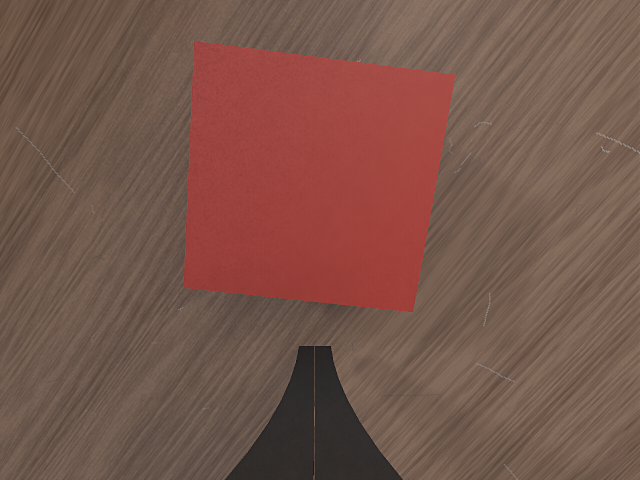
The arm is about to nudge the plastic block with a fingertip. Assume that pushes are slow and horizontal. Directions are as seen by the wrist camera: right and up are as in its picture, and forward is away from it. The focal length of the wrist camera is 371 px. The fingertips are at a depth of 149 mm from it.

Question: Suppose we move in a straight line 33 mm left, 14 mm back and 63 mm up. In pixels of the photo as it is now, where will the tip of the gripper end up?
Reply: (222, 190)

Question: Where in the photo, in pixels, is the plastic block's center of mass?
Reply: (313, 181)

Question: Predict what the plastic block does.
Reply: It slides, and turns clockwise by about 35° (seen from above).

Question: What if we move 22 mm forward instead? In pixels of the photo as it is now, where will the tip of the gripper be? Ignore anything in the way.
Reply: (315, 337)

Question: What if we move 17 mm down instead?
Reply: (313, 395)

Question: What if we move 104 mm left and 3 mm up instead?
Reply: (56, 343)

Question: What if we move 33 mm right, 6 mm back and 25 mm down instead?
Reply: (401, 422)

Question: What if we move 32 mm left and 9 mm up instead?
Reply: (234, 328)
